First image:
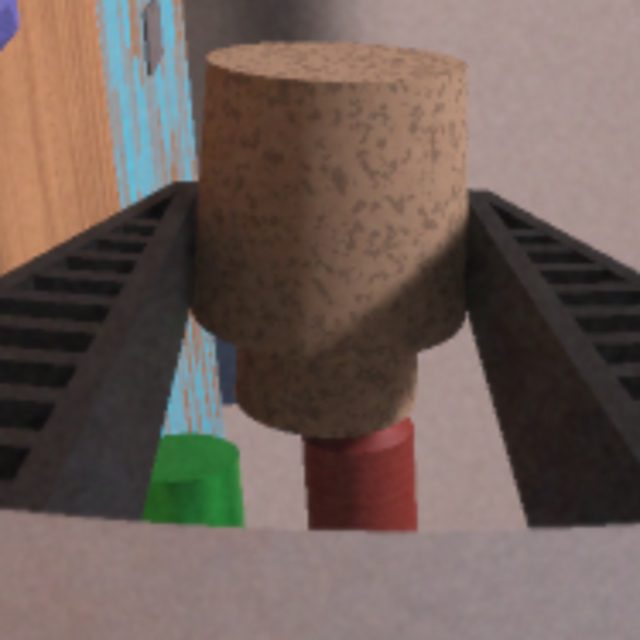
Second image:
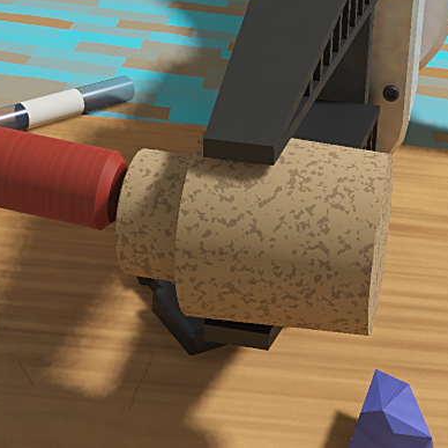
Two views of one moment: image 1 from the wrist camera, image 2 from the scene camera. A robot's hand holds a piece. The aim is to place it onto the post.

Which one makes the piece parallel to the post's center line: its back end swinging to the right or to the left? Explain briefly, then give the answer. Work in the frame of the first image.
Leading end at (325, 399)
50 mm back along its center line: (337, 65)
If it were straight, that would be at (303, 65)
The difference has a component of 33.2 px to the right
At about 7.29 px/mm, that's 33.2 / 7.29 = 4.6 mm
Its back end leans asin(4.6 / 50) = 5° that way, so its leading end points to the left
Final answer: Left

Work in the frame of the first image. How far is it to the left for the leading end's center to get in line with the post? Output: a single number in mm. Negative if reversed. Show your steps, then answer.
Leading end at (325, 399), post at (356, 416)
Gap along the axis ≈ 3.7 mm
Pushed straight on, it lands at (326, 422)
Its miss has a component of 30.1 px to the left
Scale that way ≈ 6.84 px/mm
Offset = 30.1 / 6.84 = 4.4 mm
Final answer: -4.4

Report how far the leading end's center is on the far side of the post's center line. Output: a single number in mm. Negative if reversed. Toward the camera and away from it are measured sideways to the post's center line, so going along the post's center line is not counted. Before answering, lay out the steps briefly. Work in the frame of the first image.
The first image: leading end at (325, 399), post at (356, 416)
The second image: leading end at (136, 211), post at (117, 192)
Let g be the gap along the axis, d the offset away from the first image's camera, and s the offset to the right in the first image
s ≈ -4.4 mm
In the first image it looks 2.7 mm out along the axis: 0.9 g + 0.43 d + 0.01 s = 2.7
In the second image it looks 4.5 mm out along the axis: 0.96 g - 0.23 d - 0.14 s = 4.5
Solving: g = 3.7 mm, d = -1.4 mm
Final answer: -1.4
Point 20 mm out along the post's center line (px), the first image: (349, 292)
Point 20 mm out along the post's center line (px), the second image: (211, 212)
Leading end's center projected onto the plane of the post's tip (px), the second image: (119, 207)

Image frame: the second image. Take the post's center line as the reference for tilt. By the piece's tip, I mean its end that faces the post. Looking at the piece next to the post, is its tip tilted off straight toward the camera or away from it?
Its tip is tilted off away from the camera.

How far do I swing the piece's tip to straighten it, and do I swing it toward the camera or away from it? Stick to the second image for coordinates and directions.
3°, toward the camera
